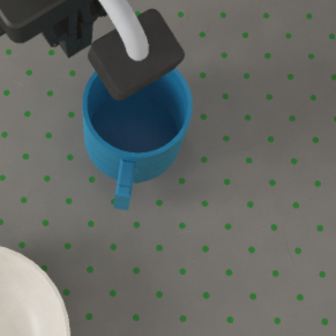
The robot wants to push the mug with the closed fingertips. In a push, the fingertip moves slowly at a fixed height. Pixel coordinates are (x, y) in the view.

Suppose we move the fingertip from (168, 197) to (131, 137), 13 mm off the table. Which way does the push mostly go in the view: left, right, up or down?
up

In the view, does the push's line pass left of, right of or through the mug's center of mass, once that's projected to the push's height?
Through it

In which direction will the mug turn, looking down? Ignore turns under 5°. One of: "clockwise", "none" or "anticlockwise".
none
